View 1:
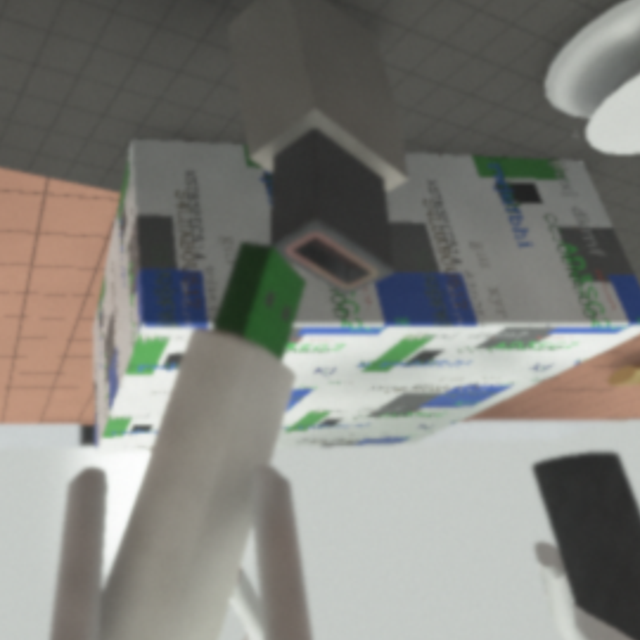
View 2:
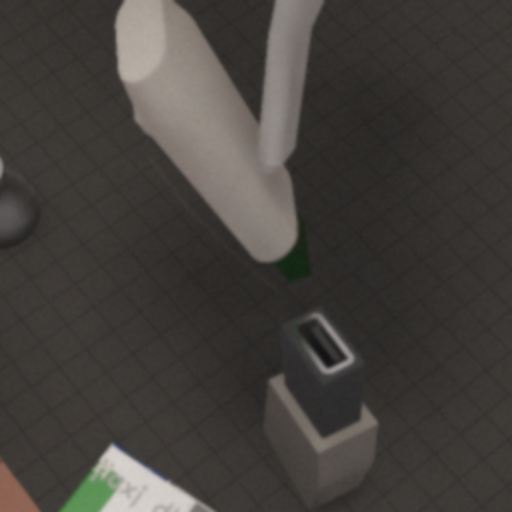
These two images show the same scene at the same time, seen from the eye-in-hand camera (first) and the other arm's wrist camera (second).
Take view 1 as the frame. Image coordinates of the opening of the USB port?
[332, 261]
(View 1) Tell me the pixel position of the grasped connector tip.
[275, 261]
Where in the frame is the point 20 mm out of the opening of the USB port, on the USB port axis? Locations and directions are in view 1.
[337, 386]
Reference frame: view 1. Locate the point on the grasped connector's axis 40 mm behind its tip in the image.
[171, 590]
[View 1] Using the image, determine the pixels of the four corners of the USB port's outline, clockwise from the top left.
[291, 250], [315, 236], [373, 273], [347, 285]
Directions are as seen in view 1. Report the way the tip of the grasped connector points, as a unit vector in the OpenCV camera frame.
[0.33, -0.91, 0.26]
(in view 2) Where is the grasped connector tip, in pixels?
[297, 252]
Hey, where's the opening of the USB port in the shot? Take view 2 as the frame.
[321, 342]
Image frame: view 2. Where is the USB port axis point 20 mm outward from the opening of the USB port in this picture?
[321, 262]
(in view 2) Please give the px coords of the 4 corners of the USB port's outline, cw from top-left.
[295, 327], [316, 316], [349, 359], [327, 370]
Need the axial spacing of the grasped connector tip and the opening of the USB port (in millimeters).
9.3 mm
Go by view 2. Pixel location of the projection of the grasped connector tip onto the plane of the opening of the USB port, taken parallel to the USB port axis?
[298, 288]
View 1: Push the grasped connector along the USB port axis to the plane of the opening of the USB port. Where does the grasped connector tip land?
[276, 206]
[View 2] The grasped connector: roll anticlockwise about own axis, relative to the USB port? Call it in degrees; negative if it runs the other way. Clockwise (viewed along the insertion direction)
-25
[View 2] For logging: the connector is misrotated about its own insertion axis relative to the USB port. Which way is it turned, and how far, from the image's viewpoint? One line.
clockwise 25 degrees
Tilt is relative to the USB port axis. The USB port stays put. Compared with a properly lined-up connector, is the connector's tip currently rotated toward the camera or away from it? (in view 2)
The tip is rotated 14° away from the camera.
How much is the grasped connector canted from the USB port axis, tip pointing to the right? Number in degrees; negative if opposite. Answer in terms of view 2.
20
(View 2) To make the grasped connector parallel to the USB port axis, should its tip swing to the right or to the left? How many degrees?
left, 20 degrees
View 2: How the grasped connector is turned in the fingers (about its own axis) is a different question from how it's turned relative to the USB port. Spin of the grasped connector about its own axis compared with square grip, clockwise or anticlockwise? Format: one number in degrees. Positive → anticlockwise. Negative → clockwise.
31
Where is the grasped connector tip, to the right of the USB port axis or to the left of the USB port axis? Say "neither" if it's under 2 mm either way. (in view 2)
left
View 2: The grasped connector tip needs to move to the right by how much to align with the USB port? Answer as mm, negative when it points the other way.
4.3
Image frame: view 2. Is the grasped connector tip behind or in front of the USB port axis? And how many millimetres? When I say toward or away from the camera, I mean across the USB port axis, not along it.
behind, 14.2 mm
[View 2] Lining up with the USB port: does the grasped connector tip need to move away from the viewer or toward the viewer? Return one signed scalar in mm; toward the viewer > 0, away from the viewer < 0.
14.2
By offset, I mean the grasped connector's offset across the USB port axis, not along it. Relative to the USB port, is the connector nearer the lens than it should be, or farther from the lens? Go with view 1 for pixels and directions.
Nearer
